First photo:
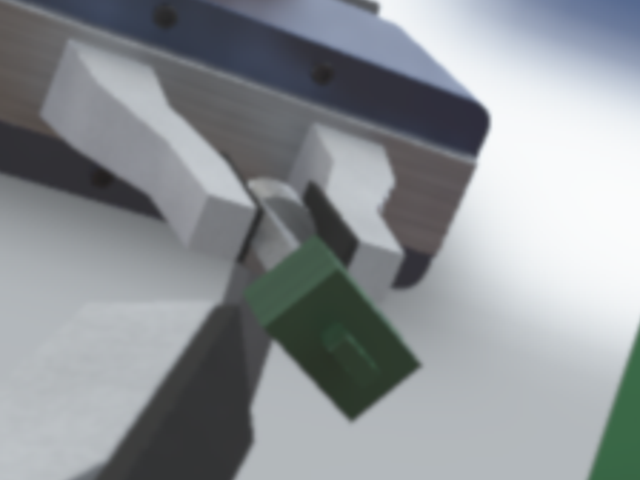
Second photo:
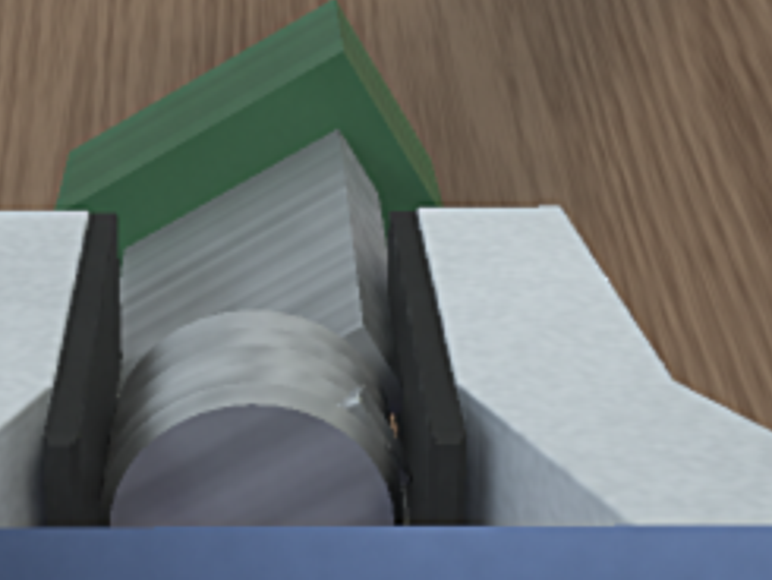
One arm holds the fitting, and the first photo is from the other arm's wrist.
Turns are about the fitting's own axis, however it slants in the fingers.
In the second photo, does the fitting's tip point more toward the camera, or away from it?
Away
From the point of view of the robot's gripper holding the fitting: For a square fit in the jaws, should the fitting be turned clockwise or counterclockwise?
Clockwise
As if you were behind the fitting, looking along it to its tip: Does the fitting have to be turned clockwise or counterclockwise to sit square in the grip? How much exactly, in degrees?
Clockwise, 30°
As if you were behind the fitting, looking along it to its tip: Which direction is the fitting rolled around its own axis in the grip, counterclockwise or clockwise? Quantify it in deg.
Counterclockwise, 30°
